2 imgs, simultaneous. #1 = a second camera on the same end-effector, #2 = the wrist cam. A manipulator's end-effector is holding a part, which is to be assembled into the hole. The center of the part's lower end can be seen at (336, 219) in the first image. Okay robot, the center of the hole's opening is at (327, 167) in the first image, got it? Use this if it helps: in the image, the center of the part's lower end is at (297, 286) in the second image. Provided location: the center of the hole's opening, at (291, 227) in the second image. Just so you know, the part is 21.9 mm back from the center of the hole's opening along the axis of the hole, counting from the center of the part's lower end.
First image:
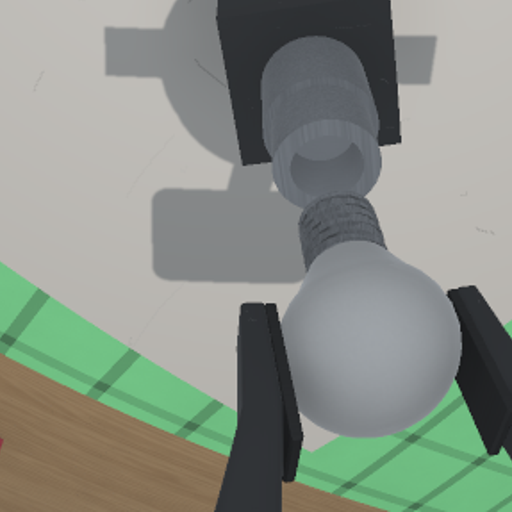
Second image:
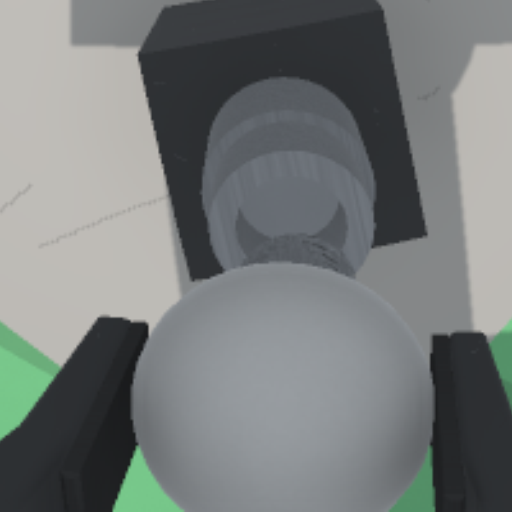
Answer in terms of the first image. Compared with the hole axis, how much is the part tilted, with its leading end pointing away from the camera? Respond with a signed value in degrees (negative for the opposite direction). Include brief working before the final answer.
If it were straight, the part would be seen about 37° from end-on
It's seen about 40° from end-on
Its tail end leans 40 - 37 = 3° away from the camera, so its leading end points towards the camera
Answer: -3
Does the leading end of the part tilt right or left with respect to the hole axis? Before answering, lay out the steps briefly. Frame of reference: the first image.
Leading end at (336, 219)
50 mm back along its center line: (382, 405)
If it were straight, that would be at (360, 399)
The difference has a component of 21.1 px right
At about 6.21 px/mm, that's 21.1 / 6.21 = 3.4 mm
Its tail end leans asin(3.4 / 50) = 4° that way, so its leading end points left
Answer: Left
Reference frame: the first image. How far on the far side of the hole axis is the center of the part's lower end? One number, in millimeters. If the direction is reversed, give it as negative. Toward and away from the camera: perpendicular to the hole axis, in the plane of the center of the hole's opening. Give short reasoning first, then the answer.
The first image: leading end at (336, 219), hole at (327, 167)
The second image: leading end at (297, 286), hole at (291, 227)
Let g be the gap along the axis, d the offset away from the first image's camera, and s the offset to the right in the first image
s ≈ 0.2 mm
In the first image it looks 11.4 mm out along the axis: 0.55 g + 0.83 d = 11.4
In the second image it looks 8.5 mm out along the axis: 0.35 g - 0.92 d + 0.15 s = 8.5
Solving: g = 22.0 mm, d = -0.8 mm
Answer: -0.8
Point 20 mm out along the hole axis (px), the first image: (335, 217)
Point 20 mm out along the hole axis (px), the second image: (296, 275)
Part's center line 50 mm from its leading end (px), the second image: (276, 464)
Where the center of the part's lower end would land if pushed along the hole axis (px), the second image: (291, 232)
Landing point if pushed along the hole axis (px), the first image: (327, 164)
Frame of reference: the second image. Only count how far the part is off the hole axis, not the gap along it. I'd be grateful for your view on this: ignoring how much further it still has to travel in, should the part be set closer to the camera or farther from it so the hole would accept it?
closer
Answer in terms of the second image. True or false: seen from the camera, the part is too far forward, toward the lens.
False
